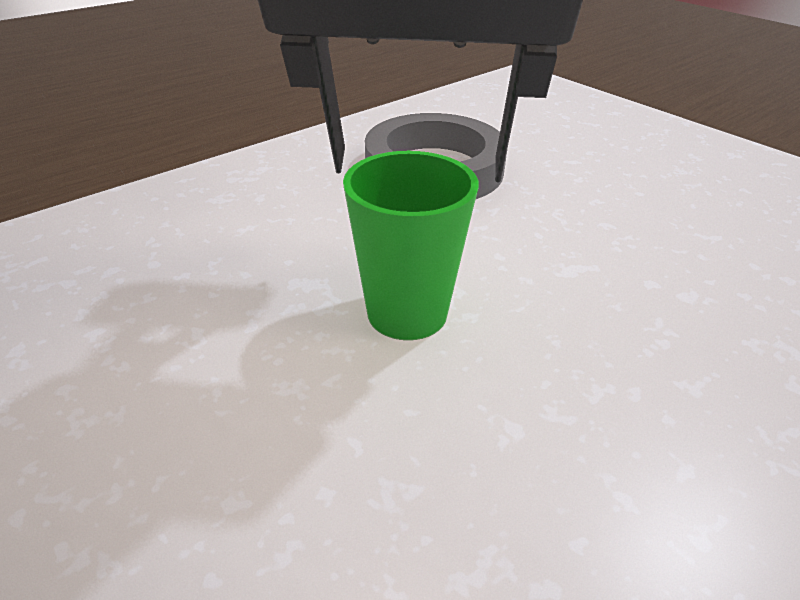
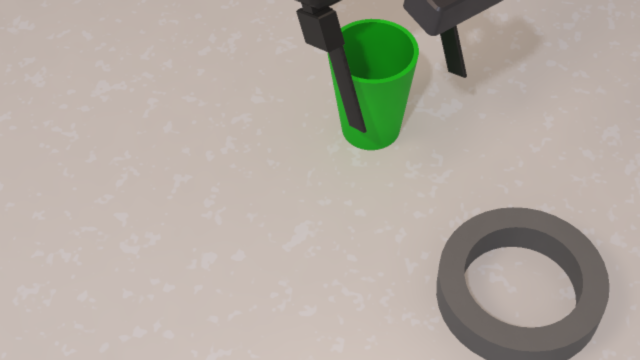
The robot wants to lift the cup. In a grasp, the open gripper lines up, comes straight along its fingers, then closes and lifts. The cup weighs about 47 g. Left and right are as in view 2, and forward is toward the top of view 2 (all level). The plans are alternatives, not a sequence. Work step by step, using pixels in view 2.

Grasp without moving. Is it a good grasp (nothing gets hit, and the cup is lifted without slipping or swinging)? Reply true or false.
Open fingertips: (359, 128) and (456, 75)
Their height above the table: 7.0 cm
Way in: clear.
The fingers overlap it by 1.9 cm from their tips.
They meet a corner or a slope.
That's too steep for friction to hold.
Answer: false

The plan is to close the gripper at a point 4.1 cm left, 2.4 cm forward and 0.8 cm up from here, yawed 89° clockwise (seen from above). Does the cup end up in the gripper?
Open fingertips: (313, 35) and (384, 104)
Their height above the table: 7.8 cm
Way in: clear.
The fingers overlap it by 1.0 cm from their tips.
Width at the pads: 5.9 cm
Once gripped, the pads press on it about 20° from head-on.
Weight: about 47 g
Center of mass: (371, 92)
The pads can hold that.
Answer: Yes.

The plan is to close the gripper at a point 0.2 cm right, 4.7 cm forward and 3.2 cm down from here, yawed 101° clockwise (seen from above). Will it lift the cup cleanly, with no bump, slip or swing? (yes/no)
Open fingertips: (380, 48) and (431, 121)
Their height above the table: 3.8 cm
Way in: clear.
The fingers overlap it by 2.8 cm from their tips.
They meet a corner or a slope.
That's too steep for friction to hold.
Answer: no
